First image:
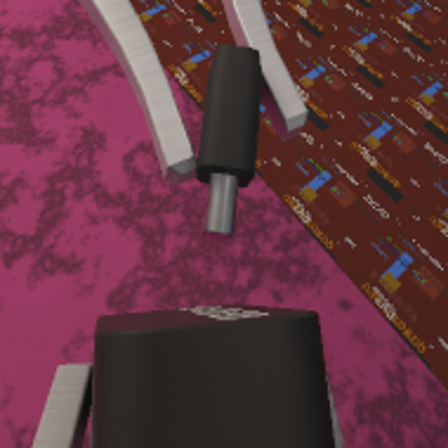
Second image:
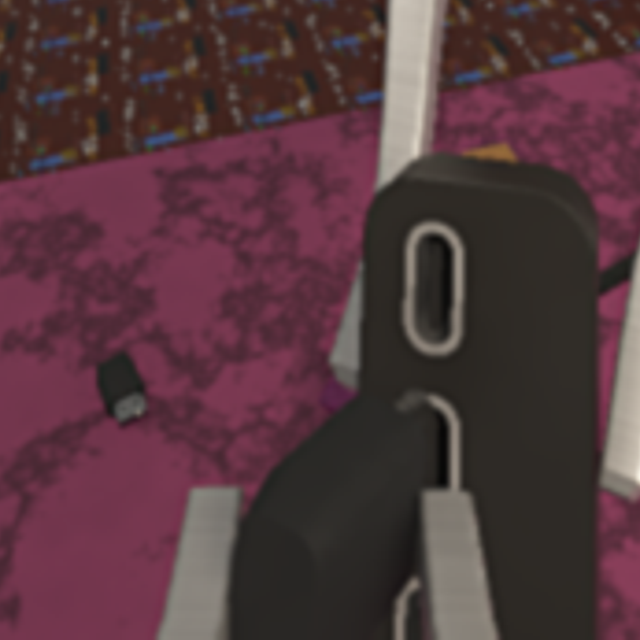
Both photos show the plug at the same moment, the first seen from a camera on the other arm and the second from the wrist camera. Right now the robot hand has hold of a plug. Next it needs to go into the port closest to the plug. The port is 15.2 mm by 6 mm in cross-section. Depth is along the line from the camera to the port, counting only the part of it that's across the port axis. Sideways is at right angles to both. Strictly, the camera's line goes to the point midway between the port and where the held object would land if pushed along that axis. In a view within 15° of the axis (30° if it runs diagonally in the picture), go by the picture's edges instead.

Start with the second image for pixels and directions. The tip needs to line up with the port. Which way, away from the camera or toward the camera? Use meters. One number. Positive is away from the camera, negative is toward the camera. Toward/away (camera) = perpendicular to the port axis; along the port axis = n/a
0.0065

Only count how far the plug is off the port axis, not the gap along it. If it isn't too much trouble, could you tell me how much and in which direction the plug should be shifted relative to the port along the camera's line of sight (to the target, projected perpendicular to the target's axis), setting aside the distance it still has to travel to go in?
6.5 mm away from the camera
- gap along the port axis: 0.0118 m
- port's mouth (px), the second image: x=429, y=464

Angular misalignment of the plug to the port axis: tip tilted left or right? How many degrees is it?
right, 10°

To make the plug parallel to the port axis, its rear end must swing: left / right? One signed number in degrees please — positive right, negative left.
10
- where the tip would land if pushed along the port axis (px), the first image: x=221, y=312
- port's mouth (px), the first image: x=216, y=311
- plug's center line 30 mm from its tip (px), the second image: x=292, y=585

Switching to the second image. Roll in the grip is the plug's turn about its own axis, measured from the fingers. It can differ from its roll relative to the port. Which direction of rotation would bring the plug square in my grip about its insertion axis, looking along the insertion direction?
Counterclockwise

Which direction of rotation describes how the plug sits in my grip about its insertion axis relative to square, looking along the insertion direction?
Clockwise

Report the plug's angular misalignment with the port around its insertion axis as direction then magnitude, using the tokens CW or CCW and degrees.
CW 6

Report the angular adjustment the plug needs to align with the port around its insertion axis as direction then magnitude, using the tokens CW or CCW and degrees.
CCW 6
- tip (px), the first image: x=217, y=237
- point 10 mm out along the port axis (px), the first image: x=213, y=249
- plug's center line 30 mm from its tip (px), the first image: x=234, y=80
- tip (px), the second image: x=412, y=451
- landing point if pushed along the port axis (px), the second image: x=432, y=408
